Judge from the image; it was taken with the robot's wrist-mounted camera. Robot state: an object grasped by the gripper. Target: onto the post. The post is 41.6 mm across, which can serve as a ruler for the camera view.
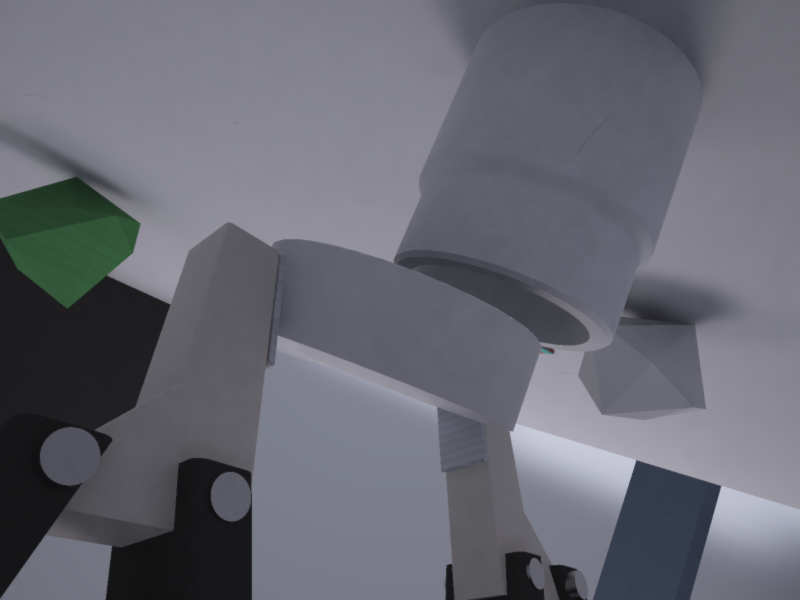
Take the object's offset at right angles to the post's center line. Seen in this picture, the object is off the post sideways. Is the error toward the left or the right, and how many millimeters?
Toward the left, 14.9 mm
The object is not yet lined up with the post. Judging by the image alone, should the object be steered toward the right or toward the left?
Toward the right
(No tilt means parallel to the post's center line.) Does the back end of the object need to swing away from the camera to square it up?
No
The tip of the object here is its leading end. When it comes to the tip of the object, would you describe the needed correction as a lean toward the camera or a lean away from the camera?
Away
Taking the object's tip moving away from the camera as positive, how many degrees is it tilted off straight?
-2°
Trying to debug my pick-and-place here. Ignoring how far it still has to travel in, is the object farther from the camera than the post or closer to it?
Closer
